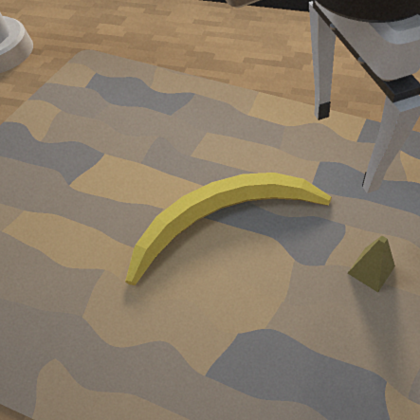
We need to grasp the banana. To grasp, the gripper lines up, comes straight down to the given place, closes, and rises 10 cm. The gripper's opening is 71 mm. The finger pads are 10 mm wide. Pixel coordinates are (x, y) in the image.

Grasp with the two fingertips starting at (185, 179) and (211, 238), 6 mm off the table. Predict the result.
It's held firmly, and lifts cleanly.
